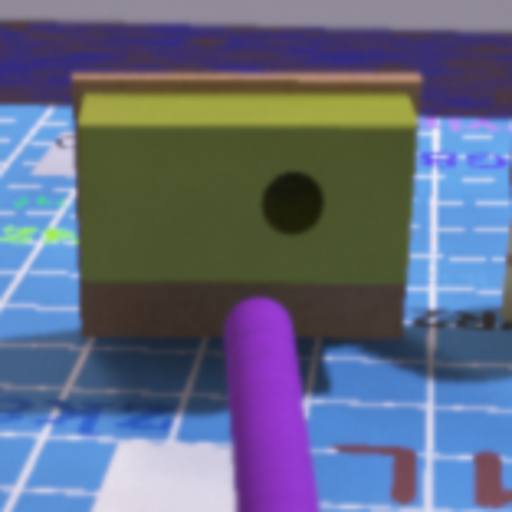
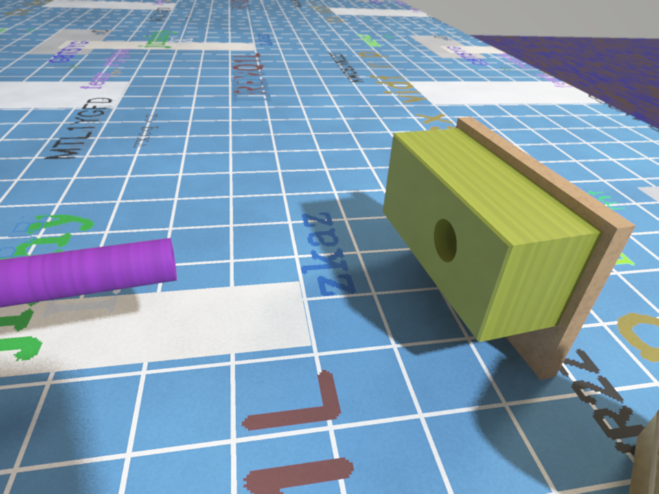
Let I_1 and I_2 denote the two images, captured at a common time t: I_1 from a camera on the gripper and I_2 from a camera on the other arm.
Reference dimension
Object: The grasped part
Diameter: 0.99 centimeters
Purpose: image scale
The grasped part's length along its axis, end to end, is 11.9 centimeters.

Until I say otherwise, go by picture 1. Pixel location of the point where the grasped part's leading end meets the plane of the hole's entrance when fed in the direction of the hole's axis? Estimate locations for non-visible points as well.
(249, 206)

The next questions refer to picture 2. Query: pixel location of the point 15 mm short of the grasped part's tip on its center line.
(102, 269)

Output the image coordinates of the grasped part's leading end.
(173, 259)

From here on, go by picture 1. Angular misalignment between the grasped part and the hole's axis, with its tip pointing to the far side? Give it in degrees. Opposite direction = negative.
0

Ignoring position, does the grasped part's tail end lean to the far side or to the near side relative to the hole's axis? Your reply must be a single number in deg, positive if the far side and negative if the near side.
0

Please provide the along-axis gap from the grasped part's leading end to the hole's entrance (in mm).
65.2

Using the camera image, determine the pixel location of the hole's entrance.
(292, 203)

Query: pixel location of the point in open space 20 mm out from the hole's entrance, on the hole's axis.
(297, 237)

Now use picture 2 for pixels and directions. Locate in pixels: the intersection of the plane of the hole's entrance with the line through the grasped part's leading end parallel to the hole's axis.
(430, 225)

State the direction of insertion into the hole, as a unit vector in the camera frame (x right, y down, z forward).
[0.96, -0.13, 0.26]

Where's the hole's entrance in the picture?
(444, 240)

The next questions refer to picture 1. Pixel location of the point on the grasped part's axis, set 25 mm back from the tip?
(265, 395)

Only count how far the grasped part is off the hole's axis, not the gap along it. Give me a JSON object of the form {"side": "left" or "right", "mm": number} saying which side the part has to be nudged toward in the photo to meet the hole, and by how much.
{"side": "right", "mm": 7.7}

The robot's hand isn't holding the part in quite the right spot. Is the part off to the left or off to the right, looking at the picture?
It's off to the left.

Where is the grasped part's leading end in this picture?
(258, 331)
